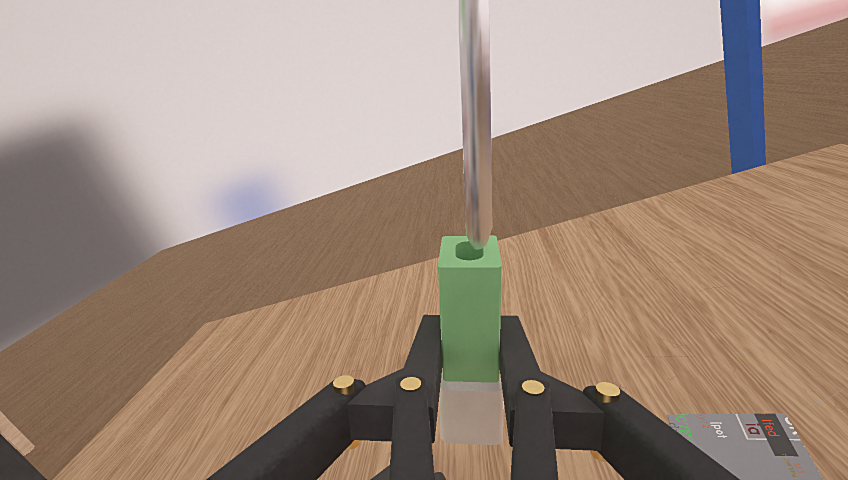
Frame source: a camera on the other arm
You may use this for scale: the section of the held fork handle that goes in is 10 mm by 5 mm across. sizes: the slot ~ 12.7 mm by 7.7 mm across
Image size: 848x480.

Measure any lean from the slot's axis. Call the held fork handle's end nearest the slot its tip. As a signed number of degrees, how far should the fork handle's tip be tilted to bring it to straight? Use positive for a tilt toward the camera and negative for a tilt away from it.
-2°
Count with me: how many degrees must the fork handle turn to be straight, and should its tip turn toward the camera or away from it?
2 degrees, away from the camera.
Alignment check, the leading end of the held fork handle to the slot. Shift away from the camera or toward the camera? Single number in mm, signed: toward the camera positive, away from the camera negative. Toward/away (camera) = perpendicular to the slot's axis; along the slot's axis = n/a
-3.2
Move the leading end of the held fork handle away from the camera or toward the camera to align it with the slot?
away
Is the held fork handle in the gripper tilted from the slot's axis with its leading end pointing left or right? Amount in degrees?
right, 1 deg
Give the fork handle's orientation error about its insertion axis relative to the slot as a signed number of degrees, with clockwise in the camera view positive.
21°
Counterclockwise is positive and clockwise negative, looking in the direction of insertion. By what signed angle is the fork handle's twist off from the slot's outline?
-21°
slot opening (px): x=469, y=250
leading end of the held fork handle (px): x=479, y=245
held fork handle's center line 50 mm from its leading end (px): x=474, y=31
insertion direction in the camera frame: [0.05, 0.92, 0.38]
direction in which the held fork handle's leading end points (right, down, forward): [0.07, 0.94, 0.34]
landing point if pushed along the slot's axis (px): x=479, y=255
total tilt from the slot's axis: 3 deg
